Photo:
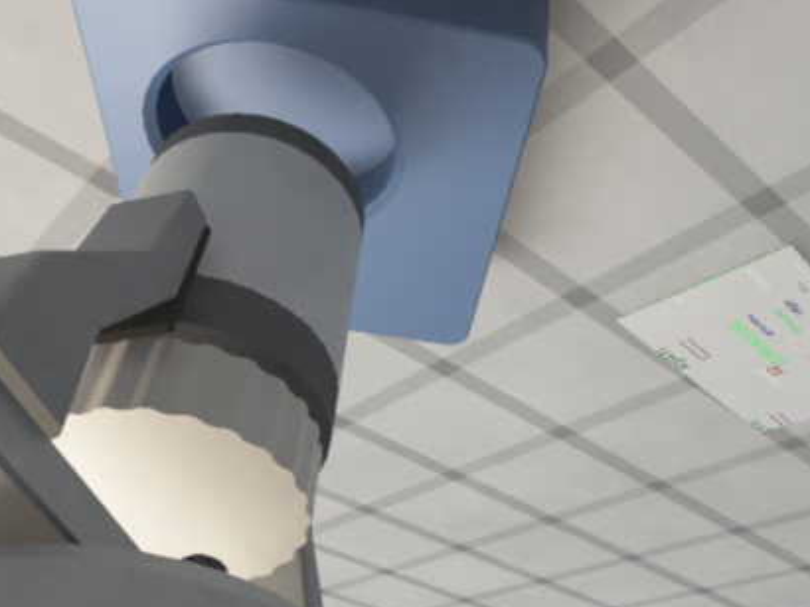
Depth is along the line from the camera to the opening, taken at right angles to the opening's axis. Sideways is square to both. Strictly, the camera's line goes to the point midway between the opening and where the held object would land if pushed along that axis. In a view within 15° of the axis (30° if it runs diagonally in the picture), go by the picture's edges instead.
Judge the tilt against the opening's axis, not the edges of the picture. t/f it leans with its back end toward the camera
true
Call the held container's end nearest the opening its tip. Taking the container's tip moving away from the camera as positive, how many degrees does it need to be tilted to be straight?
-13.8°
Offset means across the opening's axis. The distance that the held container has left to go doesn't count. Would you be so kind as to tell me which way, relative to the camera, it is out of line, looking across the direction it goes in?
Away from the camera
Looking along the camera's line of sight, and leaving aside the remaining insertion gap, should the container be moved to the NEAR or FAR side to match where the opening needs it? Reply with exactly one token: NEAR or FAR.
NEAR
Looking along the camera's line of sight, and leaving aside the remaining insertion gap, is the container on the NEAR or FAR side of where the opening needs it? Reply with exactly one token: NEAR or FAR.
FAR
